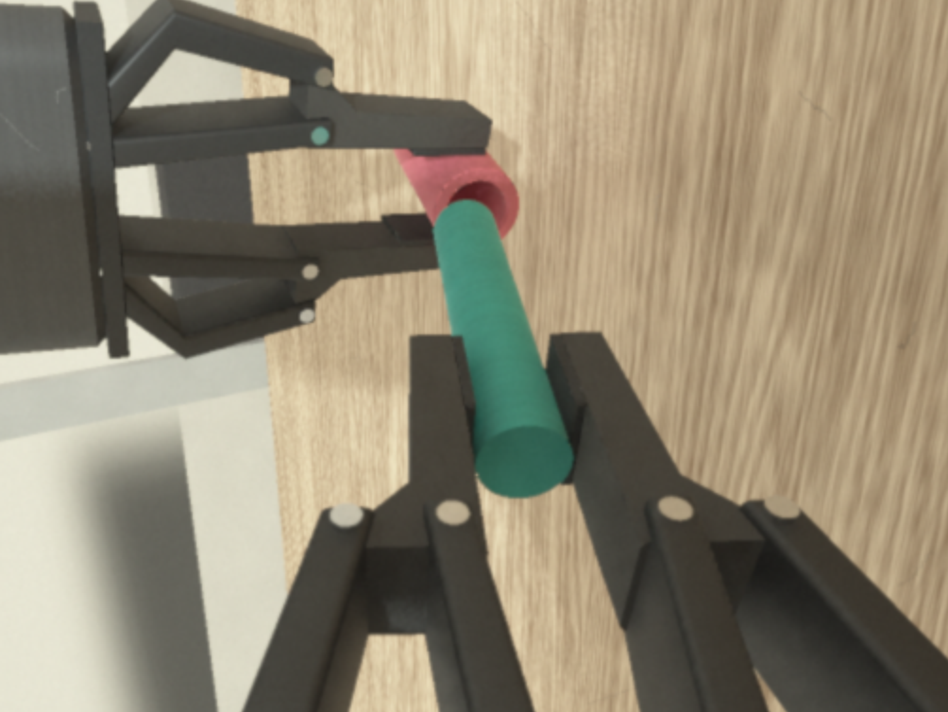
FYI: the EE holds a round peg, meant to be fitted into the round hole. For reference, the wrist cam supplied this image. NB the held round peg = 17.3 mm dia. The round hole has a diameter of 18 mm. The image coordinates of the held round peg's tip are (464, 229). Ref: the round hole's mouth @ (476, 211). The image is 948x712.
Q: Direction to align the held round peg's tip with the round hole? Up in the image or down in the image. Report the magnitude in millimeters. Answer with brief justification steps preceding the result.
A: Tip at (464, 229), round hole at (476, 211)
Gap along the axis ≈ 11.0 mm
Pushed straight in, it lands at (454, 213)
Its miss has a component of 1.0 px down in the image
Scale that way ≈ 3.23 px/mm
Offset = 1.0 / 3.23 = 0.3 mm
Answer: up, 0.3 mm
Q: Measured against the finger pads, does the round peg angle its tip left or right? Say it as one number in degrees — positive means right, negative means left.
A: 0
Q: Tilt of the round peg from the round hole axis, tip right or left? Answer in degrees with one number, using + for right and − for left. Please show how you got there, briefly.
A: Tip at (464, 229)
50 mm back along its center line: (488, 322)
If it were straight, that would be at (520, 320)
The difference has a component of 31.8 px left
At about 4.25 px/mm, that's 31.8 / 4.25 = 7.5 mm
Its back end leans asin(7.5 / 50) = 9° that way, so its tip points right
Answer: +9
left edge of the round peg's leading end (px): (433, 229)
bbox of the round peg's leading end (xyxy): [433, 200, 495, 257]
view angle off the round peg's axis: 26°
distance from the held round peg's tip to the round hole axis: 6.6 mm
